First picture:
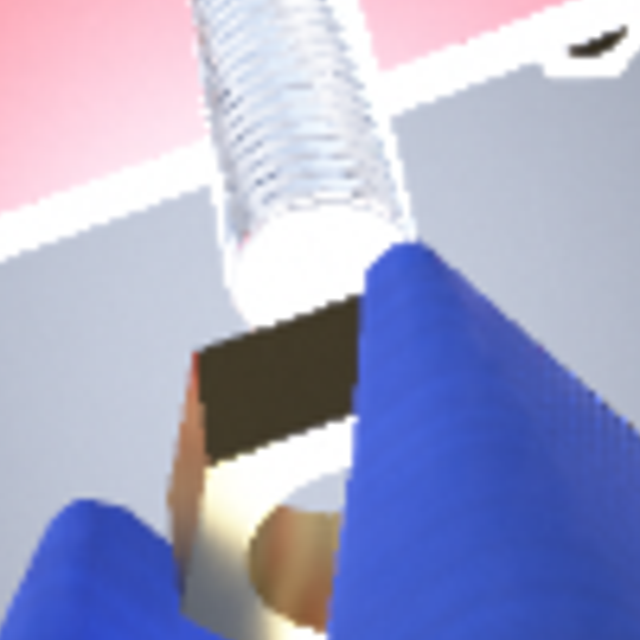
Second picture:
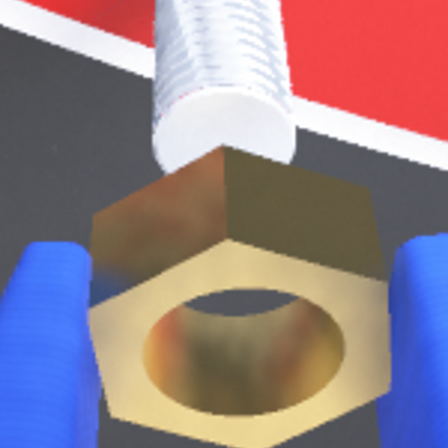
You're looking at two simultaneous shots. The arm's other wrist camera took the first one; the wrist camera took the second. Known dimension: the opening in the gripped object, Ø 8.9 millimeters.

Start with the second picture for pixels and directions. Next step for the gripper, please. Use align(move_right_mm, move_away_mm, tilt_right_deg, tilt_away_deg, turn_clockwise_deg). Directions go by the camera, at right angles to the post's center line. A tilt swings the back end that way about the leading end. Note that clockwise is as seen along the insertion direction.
align(-0.3, 0.0, 0, 0, 0)
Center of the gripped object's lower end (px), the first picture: (346, 428)
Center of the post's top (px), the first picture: (325, 279)
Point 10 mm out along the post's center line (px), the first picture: (356, 443)
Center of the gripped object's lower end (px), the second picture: (238, 254)
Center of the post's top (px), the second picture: (225, 144)
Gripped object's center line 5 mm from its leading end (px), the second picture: (242, 327)
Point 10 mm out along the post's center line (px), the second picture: (232, 270)
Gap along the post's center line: 9 mm
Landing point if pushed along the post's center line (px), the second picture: (231, 144)
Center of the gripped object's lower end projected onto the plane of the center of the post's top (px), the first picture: (319, 284)
